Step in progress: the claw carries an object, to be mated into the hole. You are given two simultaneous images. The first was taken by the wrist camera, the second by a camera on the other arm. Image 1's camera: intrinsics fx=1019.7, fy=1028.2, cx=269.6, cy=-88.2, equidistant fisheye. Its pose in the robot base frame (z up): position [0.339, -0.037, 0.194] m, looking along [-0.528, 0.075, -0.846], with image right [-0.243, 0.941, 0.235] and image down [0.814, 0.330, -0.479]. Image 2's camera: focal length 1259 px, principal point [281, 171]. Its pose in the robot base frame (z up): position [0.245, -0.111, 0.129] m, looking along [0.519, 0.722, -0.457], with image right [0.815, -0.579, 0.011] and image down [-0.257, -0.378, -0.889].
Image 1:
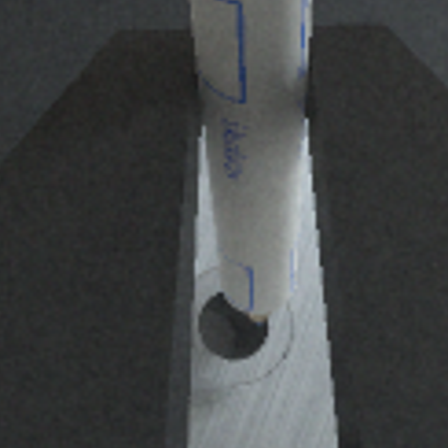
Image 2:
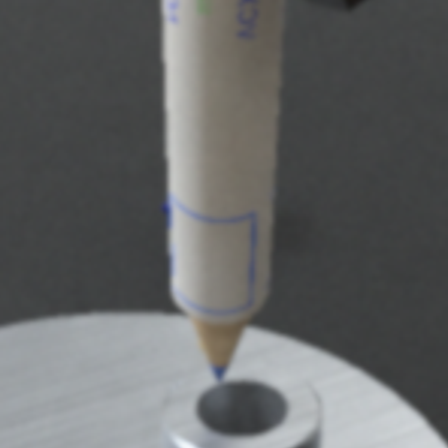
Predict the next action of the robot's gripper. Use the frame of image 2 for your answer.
Tilt the object's rear end 19° away from the viewer, pivoting on its leading end. Move the object 2.7 mm to the right and 2.1 mm toward the viewer. Then guide it straight in.
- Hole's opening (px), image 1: [233, 325]
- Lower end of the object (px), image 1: [259, 321]
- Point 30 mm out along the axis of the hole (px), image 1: [280, 300]
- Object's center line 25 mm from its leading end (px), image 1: [257, 259]
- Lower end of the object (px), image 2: [219, 377]
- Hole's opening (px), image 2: [242, 407]
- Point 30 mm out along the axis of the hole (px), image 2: [241, 190]
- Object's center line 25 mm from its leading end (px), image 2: [221, 243]
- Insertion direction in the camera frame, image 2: [-0.01, 0.89, 0.46]
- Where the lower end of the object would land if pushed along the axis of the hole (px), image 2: [219, 397]
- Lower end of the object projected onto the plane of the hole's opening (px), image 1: [254, 323]
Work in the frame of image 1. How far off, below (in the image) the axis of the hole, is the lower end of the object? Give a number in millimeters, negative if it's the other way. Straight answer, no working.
-0.3
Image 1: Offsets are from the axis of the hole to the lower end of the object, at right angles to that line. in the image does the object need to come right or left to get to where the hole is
left
